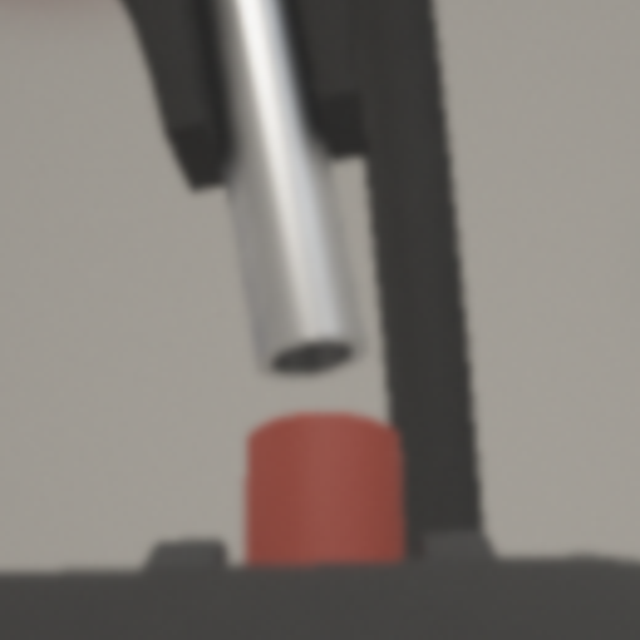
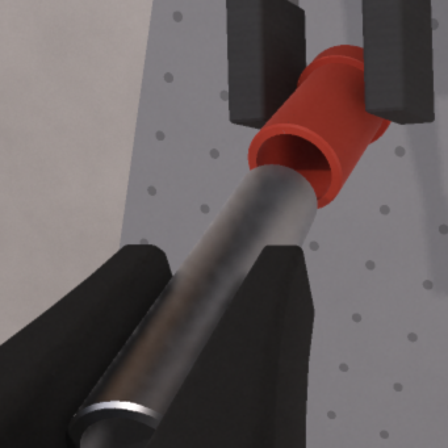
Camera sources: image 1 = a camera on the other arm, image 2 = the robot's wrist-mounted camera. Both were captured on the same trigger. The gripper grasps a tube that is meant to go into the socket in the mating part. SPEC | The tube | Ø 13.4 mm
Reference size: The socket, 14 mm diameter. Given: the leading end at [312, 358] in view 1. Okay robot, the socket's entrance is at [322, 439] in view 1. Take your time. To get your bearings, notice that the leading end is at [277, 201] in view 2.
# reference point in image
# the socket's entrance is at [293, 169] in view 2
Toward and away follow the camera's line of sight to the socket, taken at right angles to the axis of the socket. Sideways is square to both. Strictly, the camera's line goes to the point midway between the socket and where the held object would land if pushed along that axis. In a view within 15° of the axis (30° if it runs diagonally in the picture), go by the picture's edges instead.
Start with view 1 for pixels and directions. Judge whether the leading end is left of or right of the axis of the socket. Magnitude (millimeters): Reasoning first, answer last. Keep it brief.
Leading end at [312, 358], socket at [322, 439]
Gap along the axis ≈ 10.4 mm
Pushed straight in, it lands at [313, 440]
Its miss has a component of 9.7 px left
Scale that way ≈ 8.76 px/mm
Offset = 9.7 / 8.76 = 1.1 mm
Answer: 1.1 mm left
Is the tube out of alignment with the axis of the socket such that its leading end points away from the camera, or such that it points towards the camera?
away
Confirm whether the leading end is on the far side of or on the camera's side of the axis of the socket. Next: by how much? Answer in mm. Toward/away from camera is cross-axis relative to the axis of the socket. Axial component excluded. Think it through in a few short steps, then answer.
View 1: leading end at [312, 358], socket at [322, 439]
View 2: leading end at [277, 201], socket at [293, 169]
Let g be the gap along the axis, d the offset away from view 1's camera, and s the offset to the right in view 1
s ≈ -1.1 mm
In view 1 it looks 9.5 mm out along the axis: 0.93 g - 0.37 d = 9.5
In view 2 it looks 5.9 mm out along the axis: 0.61 g + 0.52 d + 0.59 s = 5.9
Solving: g = 10.4 mm, d = 0.4 mm
Answer: 0.4 mm to the far side
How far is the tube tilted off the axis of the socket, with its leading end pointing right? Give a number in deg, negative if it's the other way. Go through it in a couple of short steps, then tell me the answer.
Leading end at [312, 358]
30 mm back along its center line: [271, 136]
If it were straight, that would be at [310, 144]
The difference has a component of 38.6 px left
At about 7.98 px/mm, that's 38.6 / 7.98 = 4.8 mm
Its back end leans asin(4.8 / 30) = 9° that way, so its leading end points right
Answer: +9
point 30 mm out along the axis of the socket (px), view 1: [320, 213]
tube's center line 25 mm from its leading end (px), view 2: [229, 284]
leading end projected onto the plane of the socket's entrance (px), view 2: [300, 170]
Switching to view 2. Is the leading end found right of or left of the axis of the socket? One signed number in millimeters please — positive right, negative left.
+1.0
